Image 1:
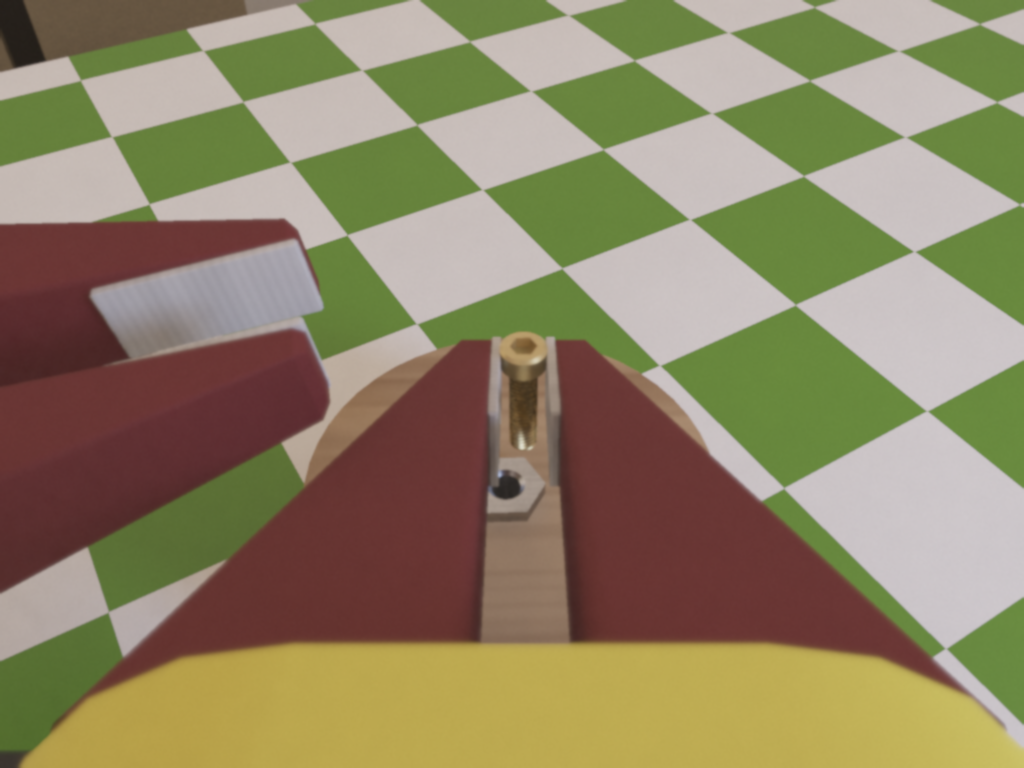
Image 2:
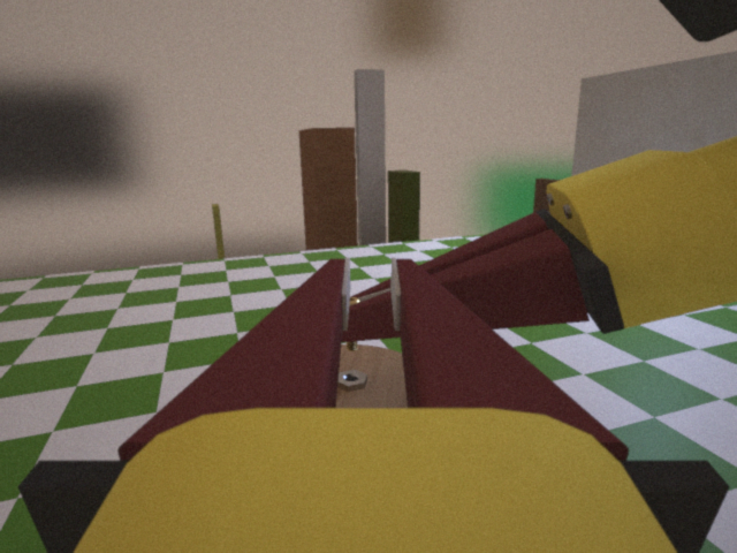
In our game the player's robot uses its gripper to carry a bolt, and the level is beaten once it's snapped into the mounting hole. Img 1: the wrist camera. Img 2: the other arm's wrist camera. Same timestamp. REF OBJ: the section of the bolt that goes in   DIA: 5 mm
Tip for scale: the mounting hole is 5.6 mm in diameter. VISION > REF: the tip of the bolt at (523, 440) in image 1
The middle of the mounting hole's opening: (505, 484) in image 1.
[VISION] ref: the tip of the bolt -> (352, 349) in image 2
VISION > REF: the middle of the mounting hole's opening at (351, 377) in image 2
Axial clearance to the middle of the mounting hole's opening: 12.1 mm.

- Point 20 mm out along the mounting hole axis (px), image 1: (504, 411)
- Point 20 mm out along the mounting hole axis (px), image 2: (350, 335)
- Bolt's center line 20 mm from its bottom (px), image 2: (350, 306)
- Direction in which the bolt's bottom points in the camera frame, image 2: [0.02, 0.96, 0.28]
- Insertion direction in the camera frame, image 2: [0.02, 0.96, 0.28]
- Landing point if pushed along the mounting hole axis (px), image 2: (352, 374)
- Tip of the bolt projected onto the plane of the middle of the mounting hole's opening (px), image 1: (522, 483)

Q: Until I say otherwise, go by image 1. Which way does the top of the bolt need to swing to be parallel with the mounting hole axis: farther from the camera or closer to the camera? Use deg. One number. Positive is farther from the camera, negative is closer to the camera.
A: 0
